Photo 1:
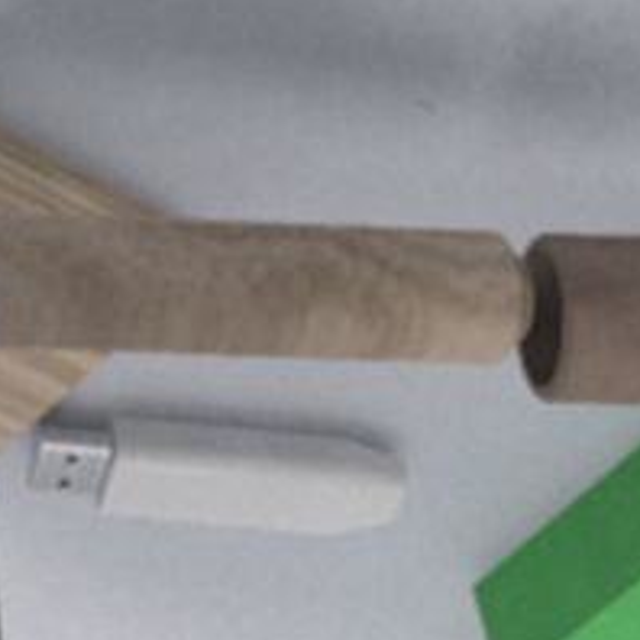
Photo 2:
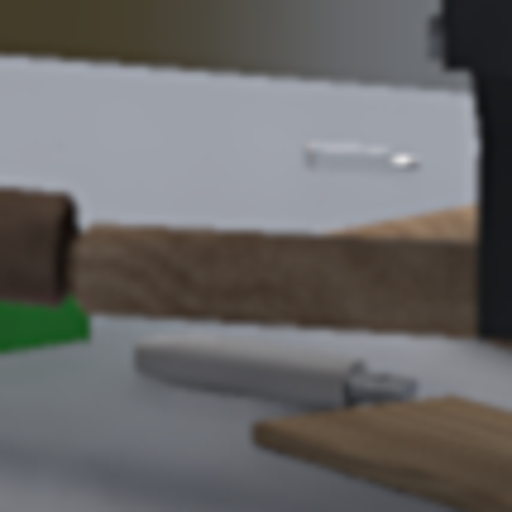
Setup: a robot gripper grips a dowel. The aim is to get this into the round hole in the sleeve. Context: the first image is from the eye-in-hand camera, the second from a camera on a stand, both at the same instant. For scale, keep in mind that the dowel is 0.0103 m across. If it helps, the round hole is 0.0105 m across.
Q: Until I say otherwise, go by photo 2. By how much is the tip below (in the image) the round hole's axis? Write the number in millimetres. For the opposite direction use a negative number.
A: 1.8
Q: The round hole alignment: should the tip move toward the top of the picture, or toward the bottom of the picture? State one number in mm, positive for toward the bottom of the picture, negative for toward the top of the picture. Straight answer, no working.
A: -1.8
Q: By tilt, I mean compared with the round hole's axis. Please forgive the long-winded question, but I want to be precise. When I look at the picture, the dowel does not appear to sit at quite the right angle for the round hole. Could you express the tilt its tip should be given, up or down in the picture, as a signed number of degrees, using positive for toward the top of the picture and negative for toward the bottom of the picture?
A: +3°
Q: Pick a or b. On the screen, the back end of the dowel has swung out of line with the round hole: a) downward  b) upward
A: b
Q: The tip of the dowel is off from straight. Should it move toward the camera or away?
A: toward
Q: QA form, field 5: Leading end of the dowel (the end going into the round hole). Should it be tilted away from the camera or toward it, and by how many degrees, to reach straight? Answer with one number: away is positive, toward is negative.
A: -6°
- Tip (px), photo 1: (513, 298)
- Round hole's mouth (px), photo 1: (539, 317)
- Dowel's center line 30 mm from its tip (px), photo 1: (131, 284)
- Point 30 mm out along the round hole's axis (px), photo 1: (145, 311)
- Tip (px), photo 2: (78, 268)
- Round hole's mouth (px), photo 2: (66, 250)
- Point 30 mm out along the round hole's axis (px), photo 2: (323, 279)
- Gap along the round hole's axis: 1.6 mm
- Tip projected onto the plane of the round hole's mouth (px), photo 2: (65, 266)
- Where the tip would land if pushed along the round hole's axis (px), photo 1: (534, 298)
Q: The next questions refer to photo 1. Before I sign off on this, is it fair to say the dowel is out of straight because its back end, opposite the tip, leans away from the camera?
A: No
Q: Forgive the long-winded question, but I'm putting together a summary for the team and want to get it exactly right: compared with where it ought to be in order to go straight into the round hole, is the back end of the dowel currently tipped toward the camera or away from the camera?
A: Toward
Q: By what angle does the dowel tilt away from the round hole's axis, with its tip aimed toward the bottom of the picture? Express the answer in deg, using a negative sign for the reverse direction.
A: 1
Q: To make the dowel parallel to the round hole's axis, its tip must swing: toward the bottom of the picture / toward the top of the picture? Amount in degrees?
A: Up, 1 deg
